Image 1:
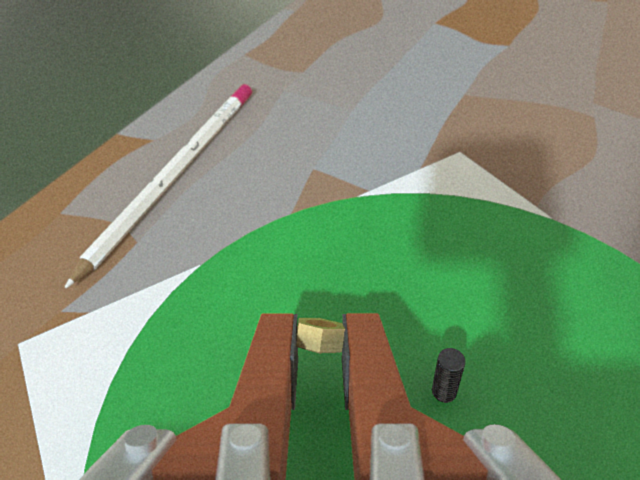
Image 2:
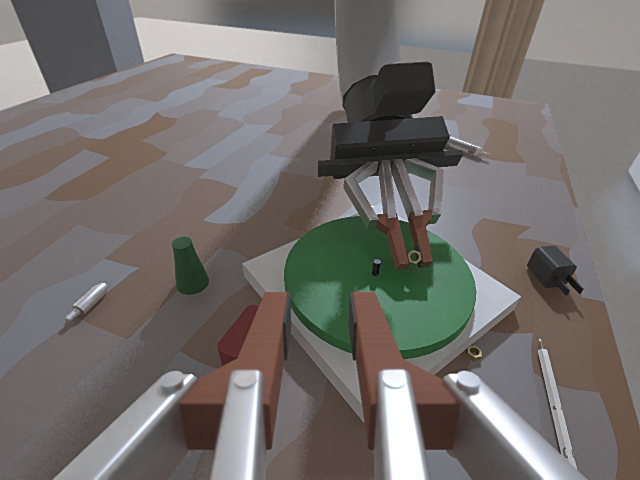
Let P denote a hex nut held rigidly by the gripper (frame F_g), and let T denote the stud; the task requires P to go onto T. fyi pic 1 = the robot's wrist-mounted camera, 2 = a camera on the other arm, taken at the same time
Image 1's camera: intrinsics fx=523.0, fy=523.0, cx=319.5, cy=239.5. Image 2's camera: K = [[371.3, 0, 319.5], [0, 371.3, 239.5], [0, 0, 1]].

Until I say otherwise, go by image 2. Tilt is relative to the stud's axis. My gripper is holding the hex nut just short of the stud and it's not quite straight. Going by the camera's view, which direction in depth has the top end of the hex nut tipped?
Toward the camera

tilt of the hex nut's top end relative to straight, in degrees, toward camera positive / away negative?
+43°

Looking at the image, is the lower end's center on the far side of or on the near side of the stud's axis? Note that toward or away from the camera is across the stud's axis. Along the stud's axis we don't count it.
Far side

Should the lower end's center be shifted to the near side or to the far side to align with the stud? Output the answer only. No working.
Near side

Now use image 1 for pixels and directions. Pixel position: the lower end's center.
[318, 346]

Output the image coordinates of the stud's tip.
[451, 358]

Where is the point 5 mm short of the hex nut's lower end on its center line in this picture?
[321, 323]

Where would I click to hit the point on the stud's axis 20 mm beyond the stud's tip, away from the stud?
[465, 300]

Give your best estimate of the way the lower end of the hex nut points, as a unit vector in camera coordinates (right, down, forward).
[-0.13, 0.99, 0.04]

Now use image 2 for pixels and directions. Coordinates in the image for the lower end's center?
[413, 257]

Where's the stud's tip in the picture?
[377, 261]

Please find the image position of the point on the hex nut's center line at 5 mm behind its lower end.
[414, 256]

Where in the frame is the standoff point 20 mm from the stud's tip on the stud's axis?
[380, 241]

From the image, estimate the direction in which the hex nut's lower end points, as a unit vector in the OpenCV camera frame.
[0.08, 0.13, 0.99]

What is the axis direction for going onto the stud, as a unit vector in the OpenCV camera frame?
[-0.02, 0.78, 0.63]

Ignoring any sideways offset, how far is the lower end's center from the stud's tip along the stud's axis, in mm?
4 mm

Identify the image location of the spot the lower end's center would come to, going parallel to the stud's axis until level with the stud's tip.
[412, 260]

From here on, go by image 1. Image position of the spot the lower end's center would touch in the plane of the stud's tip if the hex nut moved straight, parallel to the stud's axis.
[319, 356]
